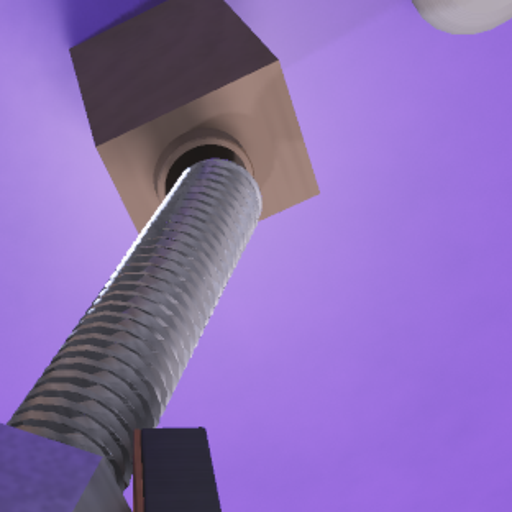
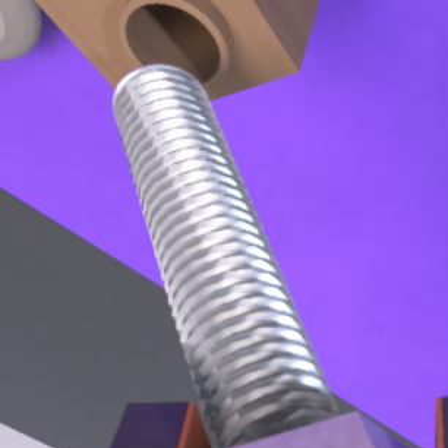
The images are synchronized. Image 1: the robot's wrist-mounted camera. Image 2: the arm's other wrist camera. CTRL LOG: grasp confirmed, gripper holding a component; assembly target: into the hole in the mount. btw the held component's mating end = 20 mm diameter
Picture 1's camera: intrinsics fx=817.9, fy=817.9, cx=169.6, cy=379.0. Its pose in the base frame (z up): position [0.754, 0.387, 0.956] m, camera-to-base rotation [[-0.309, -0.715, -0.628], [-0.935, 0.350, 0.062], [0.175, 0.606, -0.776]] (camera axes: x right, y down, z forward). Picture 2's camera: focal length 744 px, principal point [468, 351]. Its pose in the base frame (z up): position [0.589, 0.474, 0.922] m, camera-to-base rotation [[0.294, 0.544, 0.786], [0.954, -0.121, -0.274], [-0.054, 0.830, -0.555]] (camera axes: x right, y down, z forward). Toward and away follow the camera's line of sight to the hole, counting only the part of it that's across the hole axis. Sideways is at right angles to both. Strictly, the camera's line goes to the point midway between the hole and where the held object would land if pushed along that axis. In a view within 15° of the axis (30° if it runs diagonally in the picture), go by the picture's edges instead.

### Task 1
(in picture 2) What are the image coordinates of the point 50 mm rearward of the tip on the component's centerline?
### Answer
[218, 265]
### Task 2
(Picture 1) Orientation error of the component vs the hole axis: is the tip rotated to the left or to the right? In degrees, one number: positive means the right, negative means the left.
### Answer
25
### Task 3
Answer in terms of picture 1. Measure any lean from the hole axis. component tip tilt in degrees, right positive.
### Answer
25
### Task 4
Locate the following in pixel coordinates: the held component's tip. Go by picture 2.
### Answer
[160, 103]
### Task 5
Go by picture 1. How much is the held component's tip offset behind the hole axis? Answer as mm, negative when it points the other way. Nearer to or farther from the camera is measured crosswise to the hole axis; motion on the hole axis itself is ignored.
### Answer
-3.3
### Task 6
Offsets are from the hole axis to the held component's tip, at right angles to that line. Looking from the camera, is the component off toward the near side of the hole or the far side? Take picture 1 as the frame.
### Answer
Near side
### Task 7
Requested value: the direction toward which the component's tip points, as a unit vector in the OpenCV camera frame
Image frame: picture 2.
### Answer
[-0.42, -0.75, 0.51]
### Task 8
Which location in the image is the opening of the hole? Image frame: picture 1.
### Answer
[206, 185]
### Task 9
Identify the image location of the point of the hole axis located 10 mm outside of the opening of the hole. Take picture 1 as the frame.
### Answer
[215, 203]
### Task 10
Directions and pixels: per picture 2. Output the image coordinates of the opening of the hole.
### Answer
[173, 46]
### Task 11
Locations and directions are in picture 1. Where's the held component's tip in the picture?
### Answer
[220, 199]
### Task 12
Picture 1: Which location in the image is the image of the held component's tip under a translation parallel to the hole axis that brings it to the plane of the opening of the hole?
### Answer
[206, 171]
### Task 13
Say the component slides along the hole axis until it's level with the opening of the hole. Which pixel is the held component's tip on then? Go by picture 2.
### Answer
[179, 60]
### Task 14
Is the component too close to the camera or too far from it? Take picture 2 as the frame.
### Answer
Too far
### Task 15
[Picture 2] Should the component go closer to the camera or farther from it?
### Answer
Closer
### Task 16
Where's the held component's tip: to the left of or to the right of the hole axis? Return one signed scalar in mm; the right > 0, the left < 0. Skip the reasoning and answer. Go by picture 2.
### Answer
2.2
